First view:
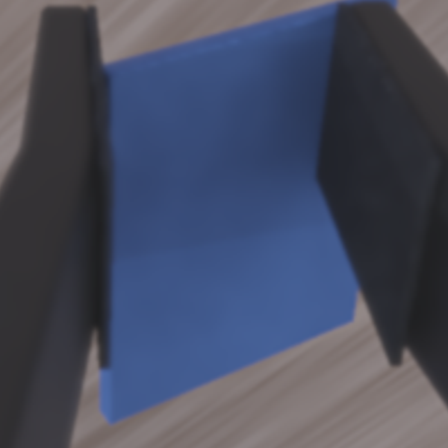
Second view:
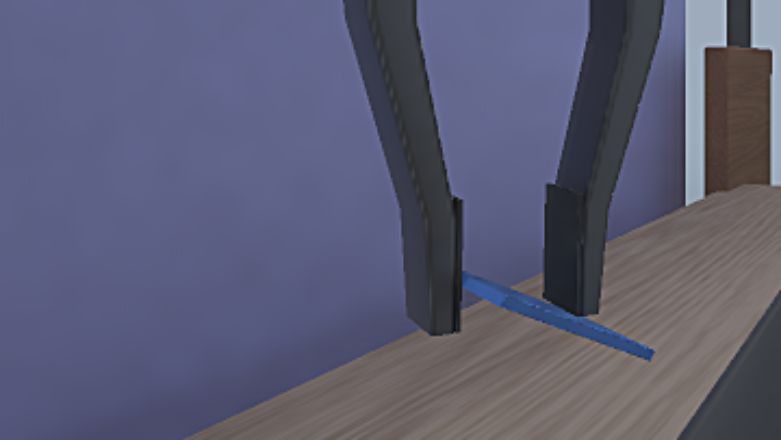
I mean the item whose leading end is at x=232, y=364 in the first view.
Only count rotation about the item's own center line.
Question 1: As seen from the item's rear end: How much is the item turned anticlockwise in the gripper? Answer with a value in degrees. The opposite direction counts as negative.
27
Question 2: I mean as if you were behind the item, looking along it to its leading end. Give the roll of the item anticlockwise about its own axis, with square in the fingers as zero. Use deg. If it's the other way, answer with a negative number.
27
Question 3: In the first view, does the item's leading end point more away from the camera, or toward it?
Away
